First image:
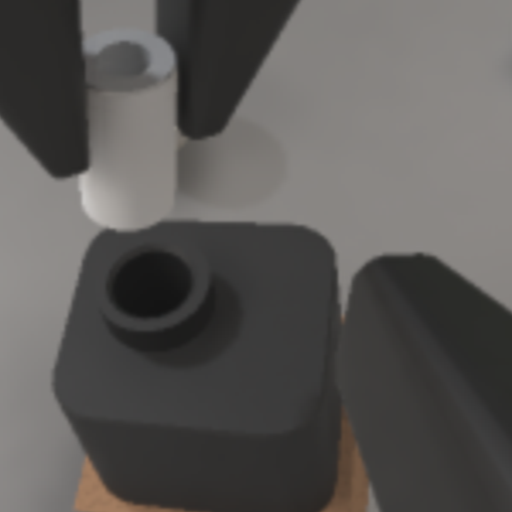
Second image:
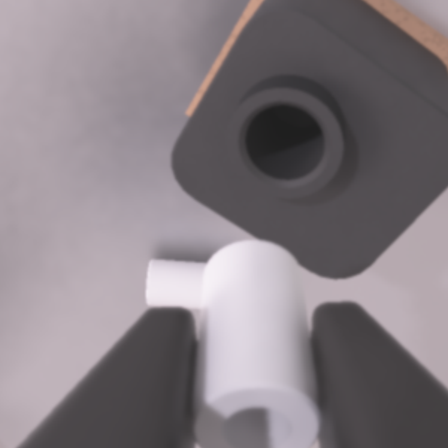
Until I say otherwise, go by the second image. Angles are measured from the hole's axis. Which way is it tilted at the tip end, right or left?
left
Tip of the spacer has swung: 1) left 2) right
1
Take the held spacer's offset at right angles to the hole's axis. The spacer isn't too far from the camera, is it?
Yes, it is.
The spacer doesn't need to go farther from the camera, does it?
No, it doesn't.
